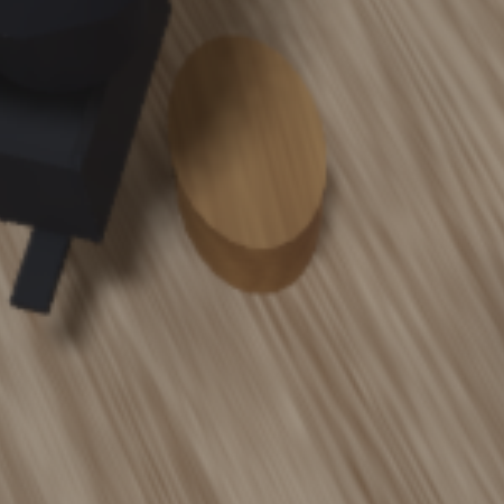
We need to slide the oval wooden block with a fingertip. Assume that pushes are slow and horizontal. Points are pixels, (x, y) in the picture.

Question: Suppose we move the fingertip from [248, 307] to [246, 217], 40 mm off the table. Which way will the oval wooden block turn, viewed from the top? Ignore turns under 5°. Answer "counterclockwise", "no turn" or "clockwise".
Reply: no turn
